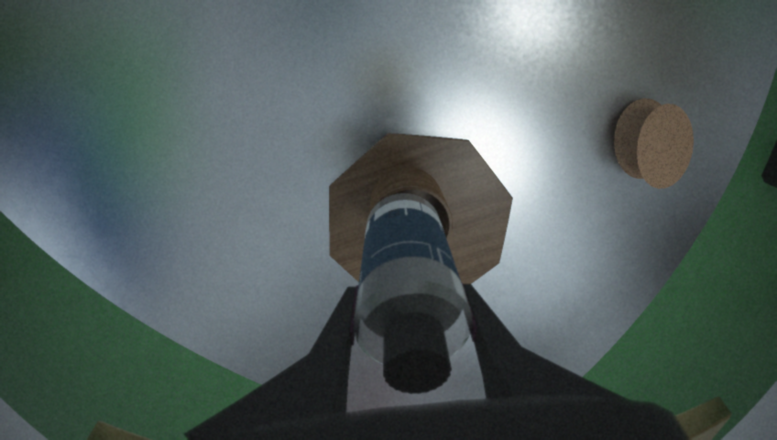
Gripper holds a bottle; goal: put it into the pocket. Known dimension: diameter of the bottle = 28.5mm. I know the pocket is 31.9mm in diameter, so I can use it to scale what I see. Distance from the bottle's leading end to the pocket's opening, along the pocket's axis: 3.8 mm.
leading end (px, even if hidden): (403, 226)
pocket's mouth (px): (410, 227)
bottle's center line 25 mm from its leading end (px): (406, 257)
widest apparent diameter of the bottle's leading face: 62 px
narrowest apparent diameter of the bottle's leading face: 57 px
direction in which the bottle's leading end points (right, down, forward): [0.00, -0.39, 0.92]
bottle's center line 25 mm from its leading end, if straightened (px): (406, 257)
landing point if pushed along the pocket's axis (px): (402, 222)
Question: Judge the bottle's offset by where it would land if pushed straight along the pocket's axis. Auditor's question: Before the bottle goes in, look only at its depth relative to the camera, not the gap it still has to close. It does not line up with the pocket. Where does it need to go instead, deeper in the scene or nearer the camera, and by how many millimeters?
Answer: Deeper in the scene, 2.5 mm
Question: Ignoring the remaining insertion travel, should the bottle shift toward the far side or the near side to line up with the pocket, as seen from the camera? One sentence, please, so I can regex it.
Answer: It should shift toward the far side.
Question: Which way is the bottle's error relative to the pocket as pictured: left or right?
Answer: Left
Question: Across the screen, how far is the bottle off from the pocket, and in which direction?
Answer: 2.8 mm to the left
